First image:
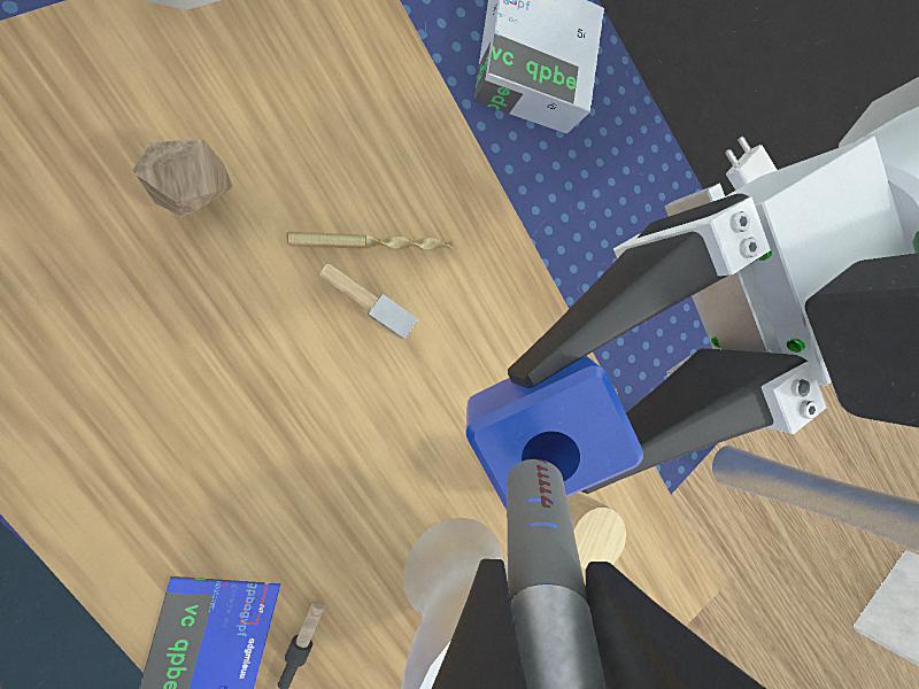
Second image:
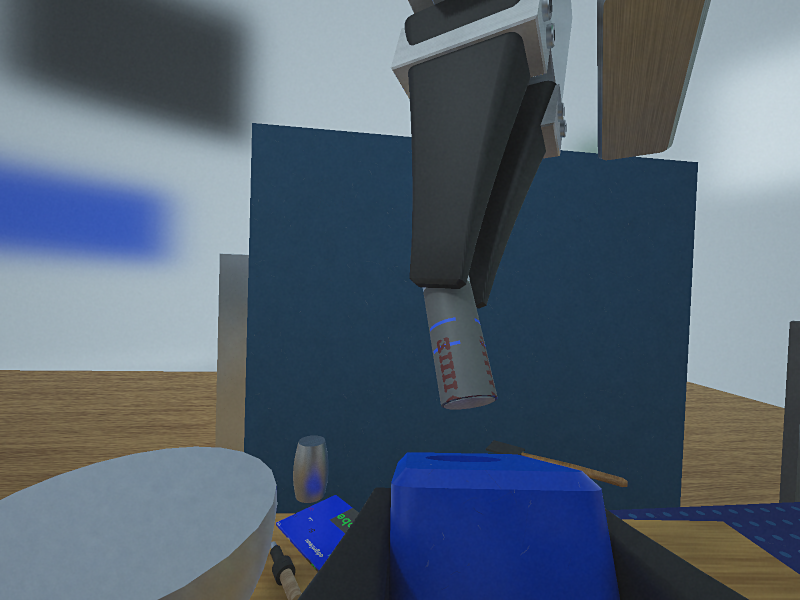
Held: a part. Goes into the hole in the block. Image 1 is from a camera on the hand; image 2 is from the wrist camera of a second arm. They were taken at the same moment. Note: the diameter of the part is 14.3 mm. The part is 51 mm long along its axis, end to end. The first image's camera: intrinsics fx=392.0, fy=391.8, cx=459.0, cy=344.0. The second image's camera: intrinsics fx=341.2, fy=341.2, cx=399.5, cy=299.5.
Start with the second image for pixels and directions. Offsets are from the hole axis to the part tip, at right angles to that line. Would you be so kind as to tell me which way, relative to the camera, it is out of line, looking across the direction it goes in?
Away from the camera
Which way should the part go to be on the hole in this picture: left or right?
left
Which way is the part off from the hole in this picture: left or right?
right
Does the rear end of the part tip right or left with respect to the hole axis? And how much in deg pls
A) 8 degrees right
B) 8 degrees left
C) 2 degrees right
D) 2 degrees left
B
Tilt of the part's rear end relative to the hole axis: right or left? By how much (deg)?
Left, 8 degrees
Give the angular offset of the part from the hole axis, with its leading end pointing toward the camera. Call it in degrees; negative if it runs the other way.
7
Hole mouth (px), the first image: (550, 458)
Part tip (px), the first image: (534, 481)
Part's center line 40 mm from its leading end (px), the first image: (553, 652)
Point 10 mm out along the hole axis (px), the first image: (558, 477)
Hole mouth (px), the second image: (462, 458)
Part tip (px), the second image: (469, 403)
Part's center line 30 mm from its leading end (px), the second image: (449, 300)
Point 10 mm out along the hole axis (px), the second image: (460, 411)
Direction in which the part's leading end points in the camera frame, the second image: [0.10, 0.87, -0.48]
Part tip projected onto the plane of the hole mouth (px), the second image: (472, 456)
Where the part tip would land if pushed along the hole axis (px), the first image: (527, 457)
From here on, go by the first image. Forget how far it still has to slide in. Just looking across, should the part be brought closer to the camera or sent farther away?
farther away
